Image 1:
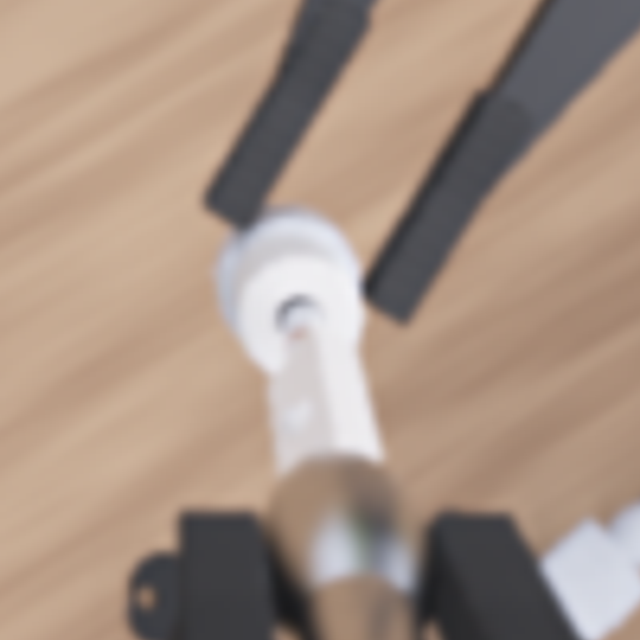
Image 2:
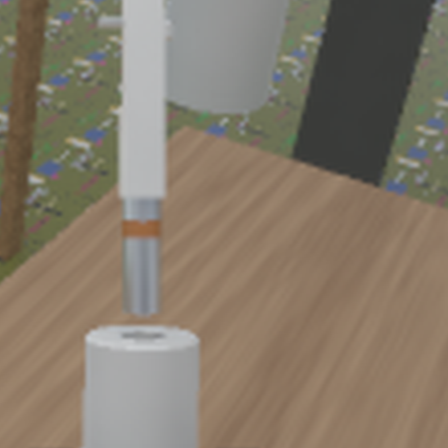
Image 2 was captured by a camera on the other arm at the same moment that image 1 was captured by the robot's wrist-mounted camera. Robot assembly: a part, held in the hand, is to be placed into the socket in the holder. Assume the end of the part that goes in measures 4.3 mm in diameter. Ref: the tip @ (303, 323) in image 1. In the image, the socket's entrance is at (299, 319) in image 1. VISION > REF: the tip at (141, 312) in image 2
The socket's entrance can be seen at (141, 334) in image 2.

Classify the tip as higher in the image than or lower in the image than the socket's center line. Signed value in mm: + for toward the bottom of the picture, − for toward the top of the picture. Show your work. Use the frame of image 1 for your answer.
Tip at (303, 323), socket at (299, 319)
Gap along the axis ≈ 2.5 mm
Pushed straight in, it lands at (301, 317)
Its miss has a component of 1.3 px toward the top of the picture
Scale that way ≈ 9.64 px/mm
Offset = 1.3 / 9.64 = 0.1 mm
So: -0.1
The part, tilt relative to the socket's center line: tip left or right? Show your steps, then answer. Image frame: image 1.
Tip at (303, 323)
50 mm back along its center line: (341, 533)
If it were straight, that would be at (362, 496)
The difference has a component of 19.8 px left
At about 14.27 px/mm, that's 19.8 / 14.27 = 1.4 mm
Its back end leans asin(1.4 / 50) = 2° that way, so its tip points right
So: right
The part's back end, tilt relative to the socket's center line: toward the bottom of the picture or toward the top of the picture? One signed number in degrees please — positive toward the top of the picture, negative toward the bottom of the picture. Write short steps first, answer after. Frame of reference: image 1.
Tip at (303, 323)
50 mm back along its center line: (341, 533)
If it were straight, that would be at (362, 496)
The difference has a component of 37.4 px toward the bottom of the picture
At about 13.63 px/mm, that's 37.4 / 13.63 = 2.7 mm
Its back end leans asin(2.7 / 50) = 3° that way, so its tip points toward the top of the picture
So: -3
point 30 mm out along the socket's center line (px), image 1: (328, 405)
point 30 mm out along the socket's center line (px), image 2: (145, 59)
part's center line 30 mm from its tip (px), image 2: (142, 37)
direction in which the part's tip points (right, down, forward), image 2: [0.00, 1.00, 0.02]
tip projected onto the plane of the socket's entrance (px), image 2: (141, 335)
